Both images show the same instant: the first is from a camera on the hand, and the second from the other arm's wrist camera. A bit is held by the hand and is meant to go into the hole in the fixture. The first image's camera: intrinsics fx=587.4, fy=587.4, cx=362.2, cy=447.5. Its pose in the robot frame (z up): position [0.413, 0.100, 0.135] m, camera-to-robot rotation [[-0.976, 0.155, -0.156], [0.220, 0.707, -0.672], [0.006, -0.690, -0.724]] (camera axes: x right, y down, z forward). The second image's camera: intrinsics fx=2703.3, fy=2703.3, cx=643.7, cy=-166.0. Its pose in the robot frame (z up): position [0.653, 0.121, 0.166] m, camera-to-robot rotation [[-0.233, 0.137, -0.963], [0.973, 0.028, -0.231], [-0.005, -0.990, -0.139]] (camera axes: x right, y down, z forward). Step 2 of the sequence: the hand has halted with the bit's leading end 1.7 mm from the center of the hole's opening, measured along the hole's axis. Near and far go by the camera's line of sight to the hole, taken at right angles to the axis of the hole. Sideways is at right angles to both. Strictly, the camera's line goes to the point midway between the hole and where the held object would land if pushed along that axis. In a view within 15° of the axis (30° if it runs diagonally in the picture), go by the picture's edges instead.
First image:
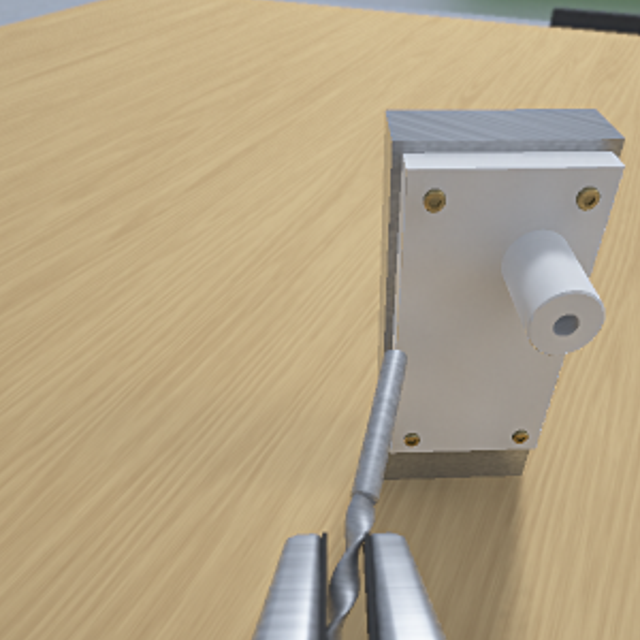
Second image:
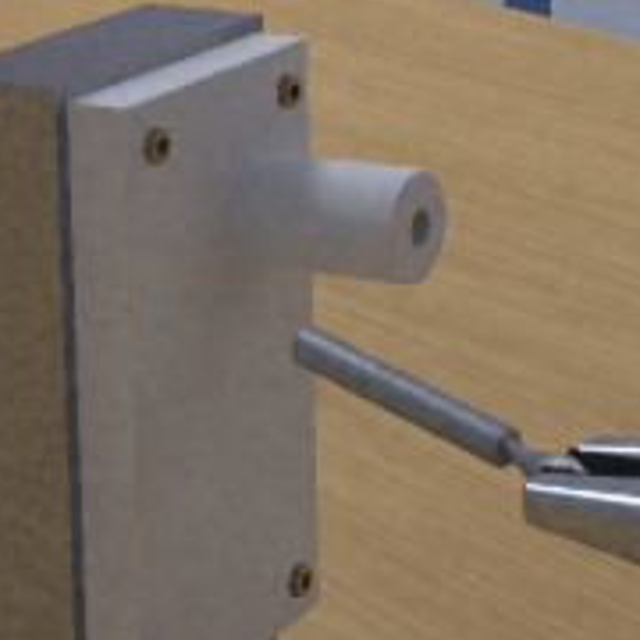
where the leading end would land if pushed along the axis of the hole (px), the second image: (288, 341)
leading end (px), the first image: (396, 356)
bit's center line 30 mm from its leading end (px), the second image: (513, 451)
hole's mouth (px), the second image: (420, 228)
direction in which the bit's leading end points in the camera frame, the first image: [0.20, -0.82, 0.54]

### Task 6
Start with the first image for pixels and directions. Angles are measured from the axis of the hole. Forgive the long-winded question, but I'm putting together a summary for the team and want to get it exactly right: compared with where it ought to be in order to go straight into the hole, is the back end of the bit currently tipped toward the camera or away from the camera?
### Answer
Away

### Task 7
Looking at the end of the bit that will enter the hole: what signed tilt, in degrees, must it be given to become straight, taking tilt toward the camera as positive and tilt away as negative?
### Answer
-5°

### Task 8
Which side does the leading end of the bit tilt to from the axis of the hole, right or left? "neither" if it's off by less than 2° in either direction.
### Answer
right
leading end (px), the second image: (302, 343)
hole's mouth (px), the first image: (566, 325)
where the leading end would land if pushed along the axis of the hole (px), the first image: (395, 350)
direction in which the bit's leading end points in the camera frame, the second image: [-0.78, -0.26, 0.57]
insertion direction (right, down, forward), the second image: [-0.92, -0.05, 0.40]
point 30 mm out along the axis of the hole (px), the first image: (626, 448)
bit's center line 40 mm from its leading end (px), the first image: (349, 564)
